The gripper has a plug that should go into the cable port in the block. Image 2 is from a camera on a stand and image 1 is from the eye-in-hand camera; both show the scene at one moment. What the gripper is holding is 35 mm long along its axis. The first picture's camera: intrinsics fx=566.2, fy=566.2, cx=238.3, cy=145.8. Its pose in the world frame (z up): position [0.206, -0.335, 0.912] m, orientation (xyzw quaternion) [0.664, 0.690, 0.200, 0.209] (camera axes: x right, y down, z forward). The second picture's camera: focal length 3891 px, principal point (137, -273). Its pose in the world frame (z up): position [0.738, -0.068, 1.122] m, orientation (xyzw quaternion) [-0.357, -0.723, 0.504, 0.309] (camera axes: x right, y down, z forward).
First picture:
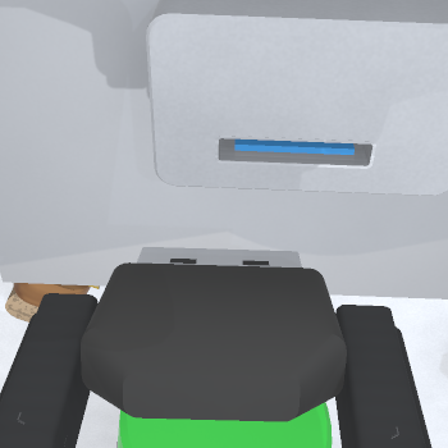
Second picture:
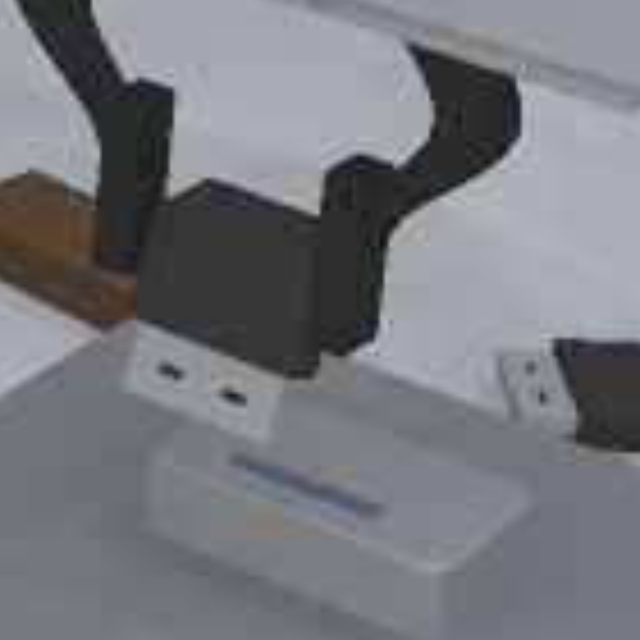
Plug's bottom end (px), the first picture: (220, 260)
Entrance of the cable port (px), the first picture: (294, 152)
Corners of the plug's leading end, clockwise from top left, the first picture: (142, 246), (298, 250), (296, 273), (142, 269)
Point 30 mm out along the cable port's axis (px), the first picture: (308, 281)
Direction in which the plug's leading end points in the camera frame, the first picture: [0.00, -0.24, 0.97]
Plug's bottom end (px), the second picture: (198, 416)
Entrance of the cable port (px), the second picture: (305, 485)
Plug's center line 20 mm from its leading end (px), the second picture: (235, 291)
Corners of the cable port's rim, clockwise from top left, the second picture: (225, 462), (240, 451), (386, 508), (371, 520)
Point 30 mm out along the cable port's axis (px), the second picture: (324, 310)
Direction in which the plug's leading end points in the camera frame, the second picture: [-0.28, 0.96, 0.02]
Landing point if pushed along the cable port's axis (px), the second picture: (190, 491)
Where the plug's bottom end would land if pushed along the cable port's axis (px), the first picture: (223, 210)
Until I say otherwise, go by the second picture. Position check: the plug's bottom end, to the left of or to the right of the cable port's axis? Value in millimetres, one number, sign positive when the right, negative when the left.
-17.4
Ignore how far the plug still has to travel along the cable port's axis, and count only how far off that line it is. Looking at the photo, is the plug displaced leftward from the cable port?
Yes
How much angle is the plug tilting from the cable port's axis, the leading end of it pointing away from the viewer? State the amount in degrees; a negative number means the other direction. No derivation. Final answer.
-17
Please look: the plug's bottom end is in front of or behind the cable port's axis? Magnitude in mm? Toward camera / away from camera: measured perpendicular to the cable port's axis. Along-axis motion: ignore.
In front, 6.2 mm
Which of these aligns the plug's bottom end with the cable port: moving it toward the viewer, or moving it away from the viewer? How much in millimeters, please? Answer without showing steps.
Away, 6.2 mm
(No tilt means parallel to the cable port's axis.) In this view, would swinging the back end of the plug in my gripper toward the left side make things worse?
No
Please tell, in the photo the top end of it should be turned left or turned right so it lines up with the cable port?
left
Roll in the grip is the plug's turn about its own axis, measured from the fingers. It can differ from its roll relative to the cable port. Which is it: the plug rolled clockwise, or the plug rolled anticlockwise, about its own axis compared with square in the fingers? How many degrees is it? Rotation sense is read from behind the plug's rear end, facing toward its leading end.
0°
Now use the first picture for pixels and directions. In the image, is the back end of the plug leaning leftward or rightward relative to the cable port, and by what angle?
Rightward, 2°
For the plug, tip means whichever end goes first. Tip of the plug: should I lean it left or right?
Right.
